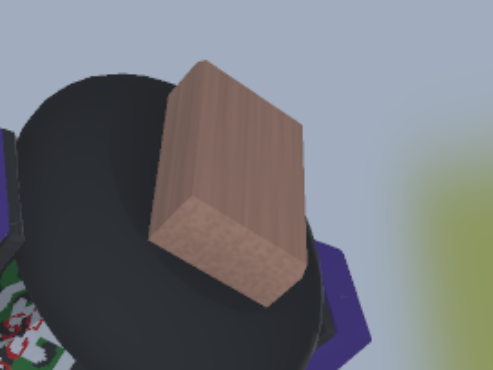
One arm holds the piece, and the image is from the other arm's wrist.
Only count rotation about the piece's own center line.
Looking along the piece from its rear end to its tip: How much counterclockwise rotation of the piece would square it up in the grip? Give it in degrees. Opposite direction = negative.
-16

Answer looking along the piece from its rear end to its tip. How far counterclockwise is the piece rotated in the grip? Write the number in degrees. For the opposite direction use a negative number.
16

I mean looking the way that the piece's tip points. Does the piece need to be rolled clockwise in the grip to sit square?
yes

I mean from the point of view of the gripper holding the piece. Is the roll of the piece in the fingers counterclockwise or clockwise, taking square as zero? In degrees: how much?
16° counterclockwise
